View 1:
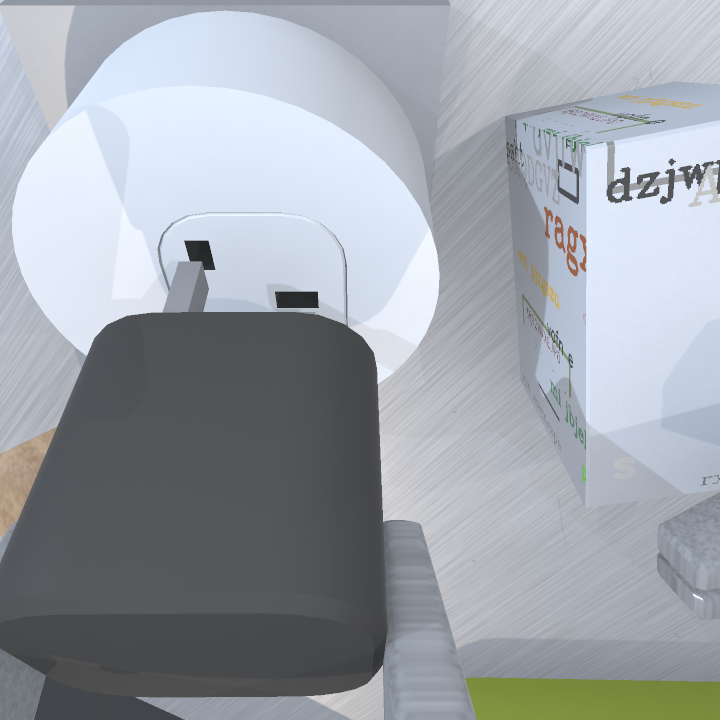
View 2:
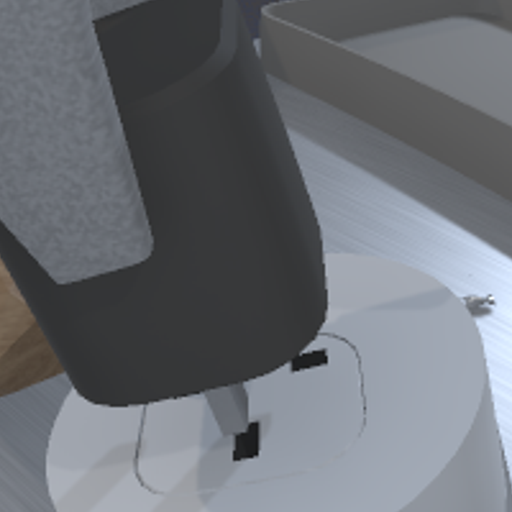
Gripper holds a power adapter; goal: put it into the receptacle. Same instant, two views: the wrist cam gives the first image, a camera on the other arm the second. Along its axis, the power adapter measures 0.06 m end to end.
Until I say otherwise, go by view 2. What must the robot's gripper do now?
It's lined up and straight, so push it straight in.
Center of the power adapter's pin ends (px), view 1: [256, 318]
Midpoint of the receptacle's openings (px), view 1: [259, 300]
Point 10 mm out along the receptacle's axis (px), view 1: [253, 336]
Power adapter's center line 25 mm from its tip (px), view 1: [239, 424]
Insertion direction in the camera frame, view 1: [0.00, -0.75, 0.66]
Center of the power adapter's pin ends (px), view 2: [238, 388]
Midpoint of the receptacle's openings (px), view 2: [247, 410]
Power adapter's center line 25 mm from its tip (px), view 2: [186, 268]
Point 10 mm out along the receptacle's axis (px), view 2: [229, 366]
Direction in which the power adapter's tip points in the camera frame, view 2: [0.42, 0.73, 0.53]
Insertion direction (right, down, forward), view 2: [0.42, 0.74, 0.53]
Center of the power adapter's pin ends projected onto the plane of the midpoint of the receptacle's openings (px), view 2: [247, 410]
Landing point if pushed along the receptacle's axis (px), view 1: [259, 300]
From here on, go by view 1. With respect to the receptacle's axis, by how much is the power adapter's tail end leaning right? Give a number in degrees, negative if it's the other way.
0.3
